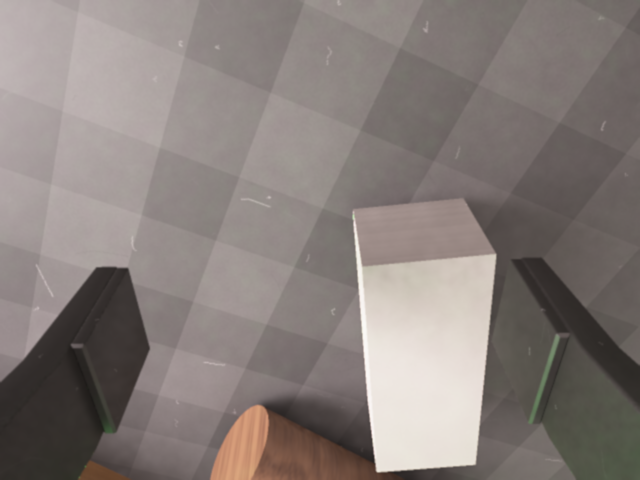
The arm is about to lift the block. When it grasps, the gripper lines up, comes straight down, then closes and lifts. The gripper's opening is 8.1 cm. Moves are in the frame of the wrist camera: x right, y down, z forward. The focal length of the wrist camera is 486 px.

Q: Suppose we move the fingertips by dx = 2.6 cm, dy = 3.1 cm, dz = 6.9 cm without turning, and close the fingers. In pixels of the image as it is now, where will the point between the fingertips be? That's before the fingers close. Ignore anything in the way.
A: [390, 364]

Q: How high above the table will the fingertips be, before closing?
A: 1.6 cm

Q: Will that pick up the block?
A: Yes.

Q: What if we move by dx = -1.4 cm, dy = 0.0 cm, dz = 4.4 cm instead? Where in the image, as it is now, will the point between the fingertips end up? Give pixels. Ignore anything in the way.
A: [275, 286]

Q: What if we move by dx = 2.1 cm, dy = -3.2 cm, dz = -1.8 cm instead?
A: [431, 149]

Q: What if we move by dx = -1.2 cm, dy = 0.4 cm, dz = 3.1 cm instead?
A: [277, 306]

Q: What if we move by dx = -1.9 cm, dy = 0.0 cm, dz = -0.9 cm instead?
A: [230, 311]
